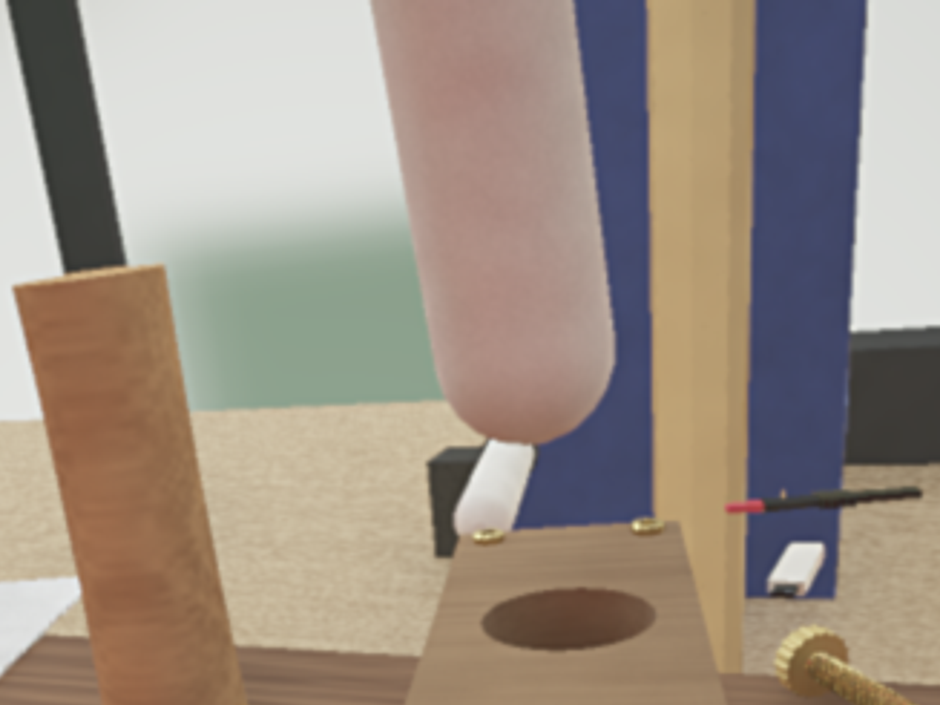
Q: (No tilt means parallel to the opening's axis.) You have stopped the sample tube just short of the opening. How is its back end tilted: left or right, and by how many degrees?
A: Left, 5.4°
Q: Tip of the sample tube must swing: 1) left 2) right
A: 1
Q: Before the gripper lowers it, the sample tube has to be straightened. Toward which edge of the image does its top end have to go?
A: Right
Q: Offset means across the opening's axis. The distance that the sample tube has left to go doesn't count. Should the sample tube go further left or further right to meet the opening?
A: right
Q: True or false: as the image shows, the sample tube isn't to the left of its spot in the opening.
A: False
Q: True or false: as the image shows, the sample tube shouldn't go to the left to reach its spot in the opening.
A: True
